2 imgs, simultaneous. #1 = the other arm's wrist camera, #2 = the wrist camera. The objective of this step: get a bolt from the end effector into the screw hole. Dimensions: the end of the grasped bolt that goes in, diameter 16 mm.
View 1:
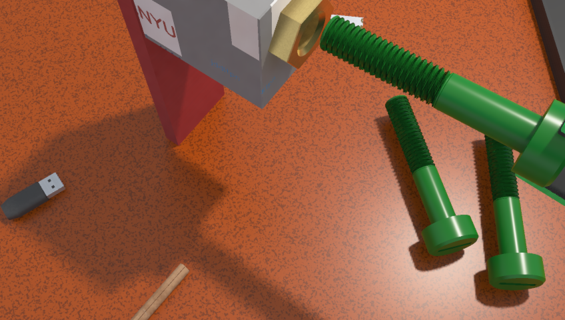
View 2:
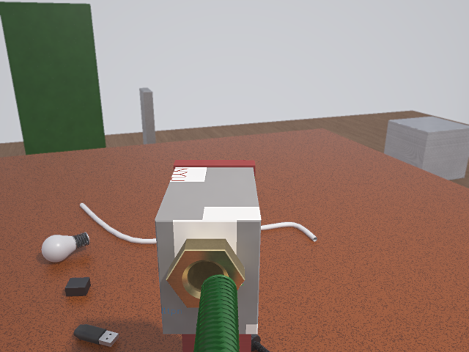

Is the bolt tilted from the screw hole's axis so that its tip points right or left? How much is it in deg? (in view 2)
0°

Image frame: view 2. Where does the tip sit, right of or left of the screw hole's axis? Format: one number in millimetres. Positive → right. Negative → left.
6.2

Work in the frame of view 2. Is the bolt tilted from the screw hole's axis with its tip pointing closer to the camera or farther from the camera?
Farther

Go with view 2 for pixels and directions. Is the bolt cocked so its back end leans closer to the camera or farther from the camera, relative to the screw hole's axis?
Closer

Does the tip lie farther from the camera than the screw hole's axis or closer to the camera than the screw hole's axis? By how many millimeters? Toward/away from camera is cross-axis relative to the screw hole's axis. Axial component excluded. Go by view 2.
Farther, 1.1 mm

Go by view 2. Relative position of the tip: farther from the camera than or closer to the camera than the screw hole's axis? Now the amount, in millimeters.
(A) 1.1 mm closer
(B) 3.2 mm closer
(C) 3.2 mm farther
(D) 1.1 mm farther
D
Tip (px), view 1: [329, 32]
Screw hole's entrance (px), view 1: [311, 34]
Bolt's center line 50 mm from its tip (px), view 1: [436, 86]
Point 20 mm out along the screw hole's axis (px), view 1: [352, 57]
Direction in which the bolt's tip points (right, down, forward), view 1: [-0.82, -0.49, 0.29]
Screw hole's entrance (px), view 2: [205, 280]
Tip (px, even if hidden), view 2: [219, 289]
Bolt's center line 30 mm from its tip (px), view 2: [217, 336]
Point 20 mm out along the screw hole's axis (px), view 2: [202, 310]
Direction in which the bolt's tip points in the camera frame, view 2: [-0.01, -0.30, 0.95]
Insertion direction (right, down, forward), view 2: [-0.01, -0.35, 0.94]
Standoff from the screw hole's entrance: 4.7 mm
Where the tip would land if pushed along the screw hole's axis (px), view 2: [219, 283]
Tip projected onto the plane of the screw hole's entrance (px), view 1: [319, 27]
